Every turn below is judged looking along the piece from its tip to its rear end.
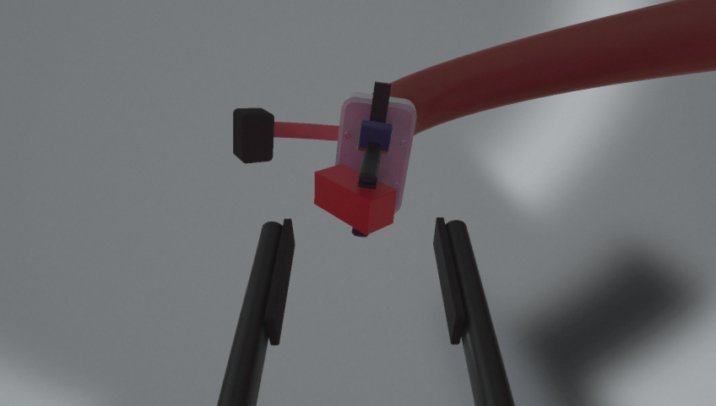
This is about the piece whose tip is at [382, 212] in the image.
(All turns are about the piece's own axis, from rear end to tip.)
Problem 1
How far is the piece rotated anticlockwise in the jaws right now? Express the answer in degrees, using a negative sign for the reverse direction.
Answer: 5.3
